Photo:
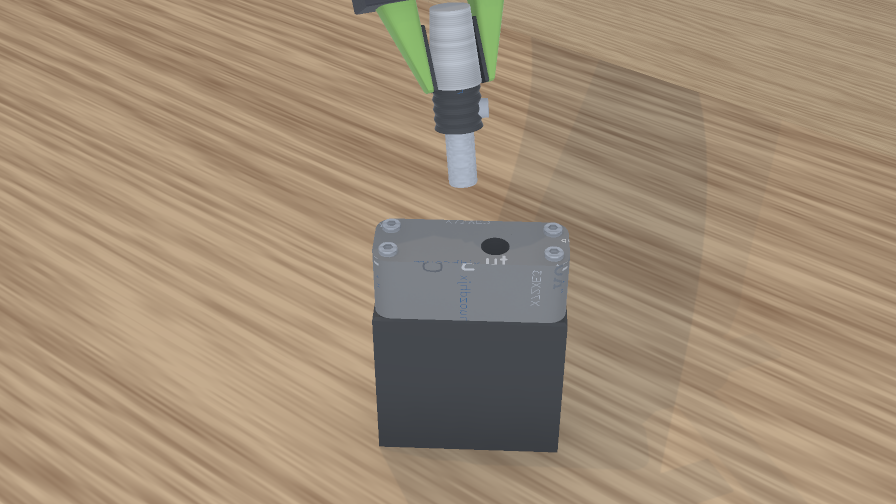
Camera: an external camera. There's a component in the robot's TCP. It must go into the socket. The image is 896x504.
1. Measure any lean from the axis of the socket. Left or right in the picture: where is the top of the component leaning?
Left
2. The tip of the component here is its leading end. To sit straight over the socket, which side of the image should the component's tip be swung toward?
Left
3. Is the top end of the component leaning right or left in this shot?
Left.
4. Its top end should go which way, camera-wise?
Toward the camera.
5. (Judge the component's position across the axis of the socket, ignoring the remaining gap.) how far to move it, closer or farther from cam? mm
closer, 4.7 mm
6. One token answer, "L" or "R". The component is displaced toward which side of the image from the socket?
L
